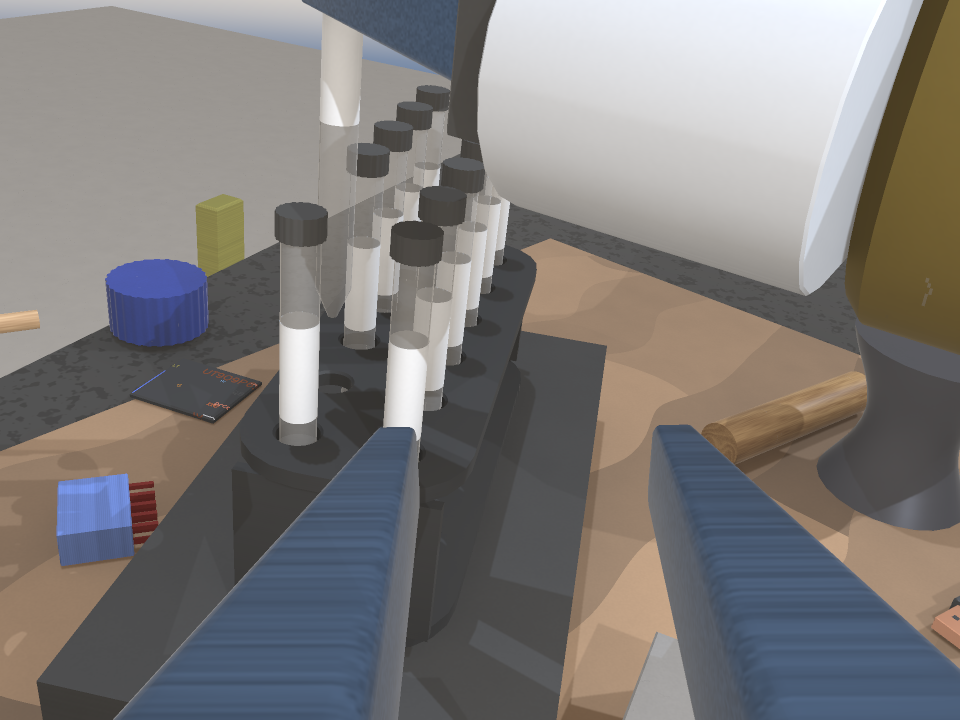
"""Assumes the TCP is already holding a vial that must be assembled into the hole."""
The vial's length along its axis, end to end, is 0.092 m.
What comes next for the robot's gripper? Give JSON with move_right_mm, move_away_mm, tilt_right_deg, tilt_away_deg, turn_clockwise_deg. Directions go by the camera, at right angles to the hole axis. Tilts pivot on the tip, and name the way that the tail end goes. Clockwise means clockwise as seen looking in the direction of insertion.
{"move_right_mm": 0.3, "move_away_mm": 0.1, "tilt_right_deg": 0, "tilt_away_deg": 0, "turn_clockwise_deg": 0}
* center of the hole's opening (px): (331, 381)
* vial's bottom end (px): (332, 315)
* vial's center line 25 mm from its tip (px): (336, 213)
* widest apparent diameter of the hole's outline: 41 px
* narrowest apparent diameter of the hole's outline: 21 px
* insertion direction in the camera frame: [-0.10, 0.87, 0.48]
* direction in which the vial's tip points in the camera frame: [-0.11, 0.87, 0.47]
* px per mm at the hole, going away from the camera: 2.1

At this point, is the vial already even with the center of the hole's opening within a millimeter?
no
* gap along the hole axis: 17.7 mm
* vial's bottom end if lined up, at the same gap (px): (333, 315)
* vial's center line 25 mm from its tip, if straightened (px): (335, 213)
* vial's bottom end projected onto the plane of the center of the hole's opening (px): (330, 381)
